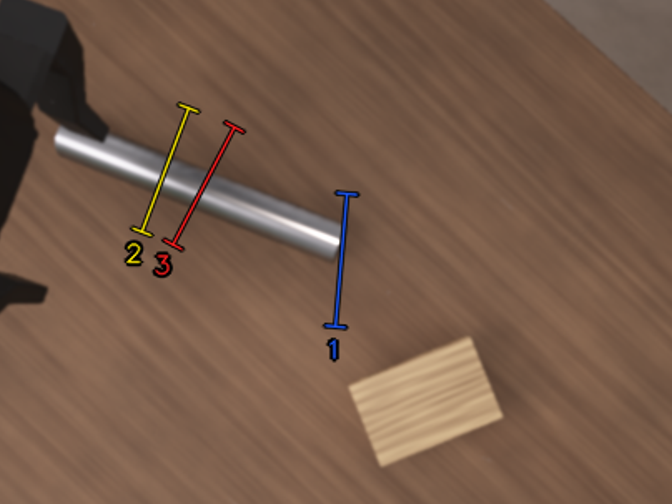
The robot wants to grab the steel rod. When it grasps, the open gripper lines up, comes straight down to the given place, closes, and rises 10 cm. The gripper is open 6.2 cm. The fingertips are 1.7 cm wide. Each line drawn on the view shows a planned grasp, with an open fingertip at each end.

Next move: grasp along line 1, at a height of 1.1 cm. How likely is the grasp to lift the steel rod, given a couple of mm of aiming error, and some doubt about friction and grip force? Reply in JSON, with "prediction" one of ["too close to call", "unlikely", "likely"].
{"prediction": "unlikely"}
